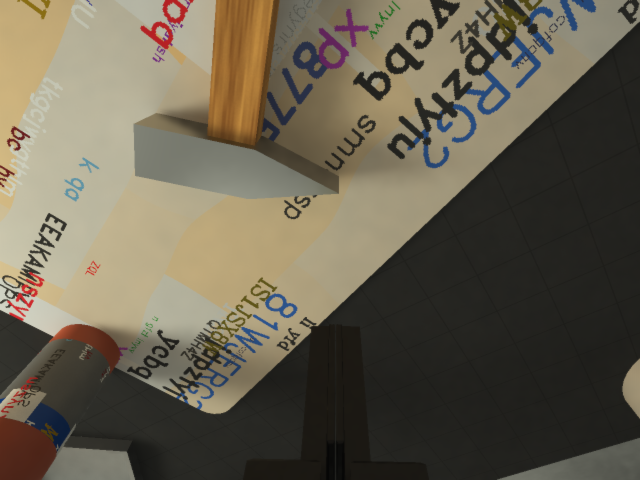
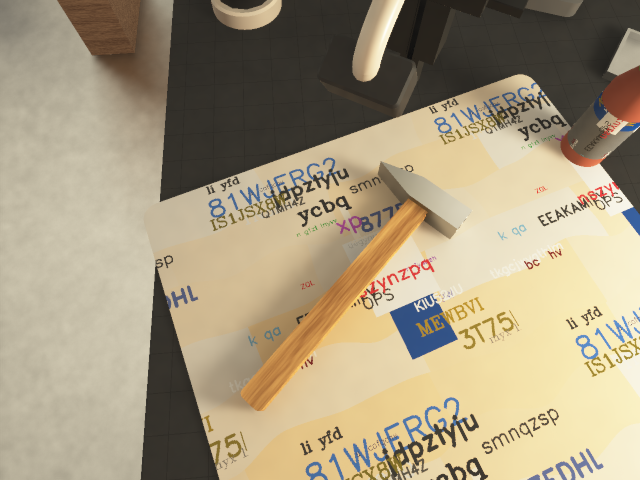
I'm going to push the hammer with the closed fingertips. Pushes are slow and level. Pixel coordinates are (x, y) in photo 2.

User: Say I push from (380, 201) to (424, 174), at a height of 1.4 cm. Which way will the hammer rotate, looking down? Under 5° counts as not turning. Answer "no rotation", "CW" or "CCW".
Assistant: CW
